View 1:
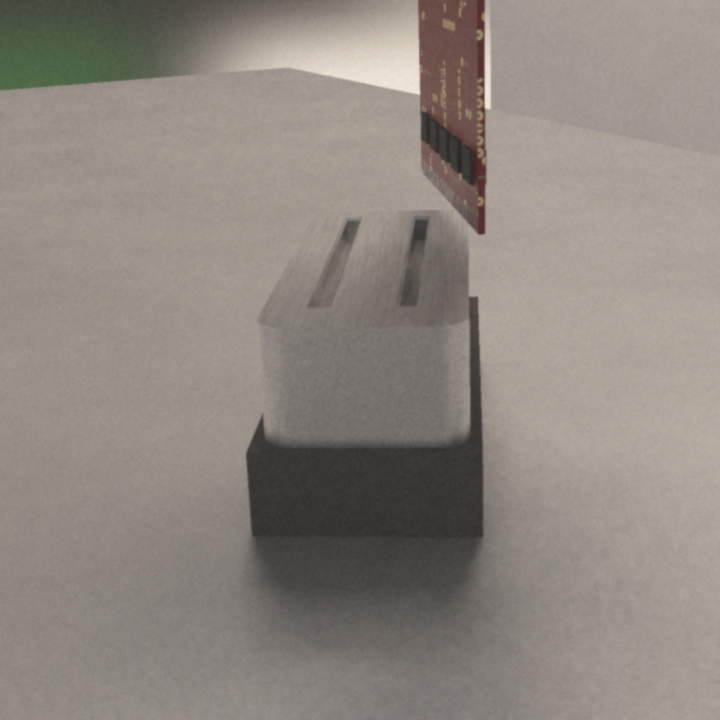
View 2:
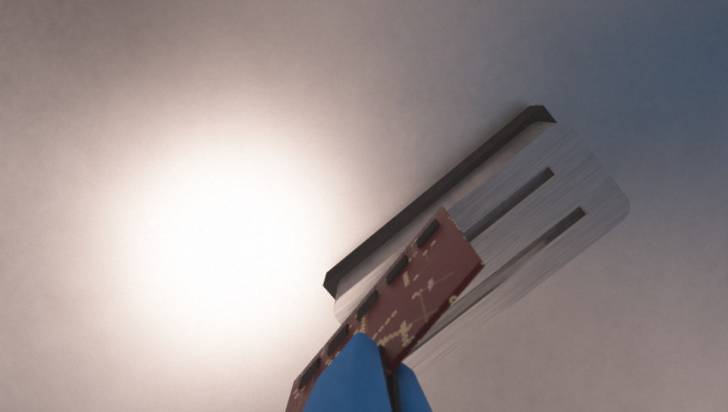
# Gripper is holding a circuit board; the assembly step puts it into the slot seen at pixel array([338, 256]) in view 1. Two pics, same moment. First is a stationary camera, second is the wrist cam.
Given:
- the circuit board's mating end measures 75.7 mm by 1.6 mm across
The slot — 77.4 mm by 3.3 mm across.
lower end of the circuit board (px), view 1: (449, 199)
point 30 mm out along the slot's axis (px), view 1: (332, 117)
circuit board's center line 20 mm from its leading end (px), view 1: (448, 115)
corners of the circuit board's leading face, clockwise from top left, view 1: (422, 173), (428, 173), (484, 233), (476, 233)
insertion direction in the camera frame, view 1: [0.04, 0.95, 0.32]
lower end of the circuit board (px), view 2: (367, 297)
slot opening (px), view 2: (488, 285)
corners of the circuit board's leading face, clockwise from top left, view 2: (437, 209), (441, 212), (300, 380), (296, 377)
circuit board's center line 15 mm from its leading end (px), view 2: (366, 314)
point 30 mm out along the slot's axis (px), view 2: (510, 318)
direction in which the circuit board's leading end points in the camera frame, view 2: [0.01, -0.17, 0.99]
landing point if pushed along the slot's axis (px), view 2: (367, 292)
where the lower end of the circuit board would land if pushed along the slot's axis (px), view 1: (449, 222)

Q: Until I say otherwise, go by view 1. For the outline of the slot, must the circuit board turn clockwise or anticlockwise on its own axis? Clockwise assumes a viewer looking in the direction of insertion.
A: clockwise

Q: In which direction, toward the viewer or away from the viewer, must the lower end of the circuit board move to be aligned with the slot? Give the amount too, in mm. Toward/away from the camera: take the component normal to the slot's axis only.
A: 30.7 mm toward
